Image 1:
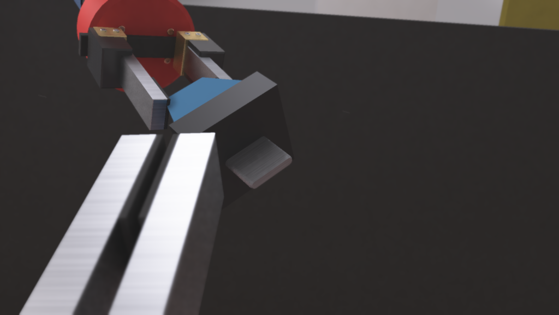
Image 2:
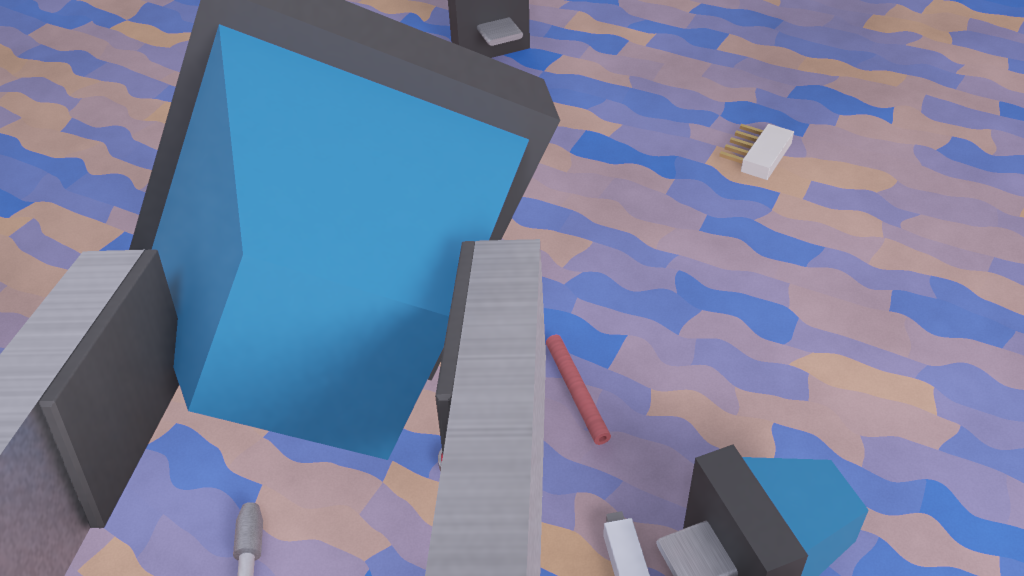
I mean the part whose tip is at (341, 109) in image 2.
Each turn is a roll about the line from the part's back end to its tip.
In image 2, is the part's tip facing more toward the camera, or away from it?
Away
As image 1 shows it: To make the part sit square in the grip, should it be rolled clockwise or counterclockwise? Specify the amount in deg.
28 degrees clockwise
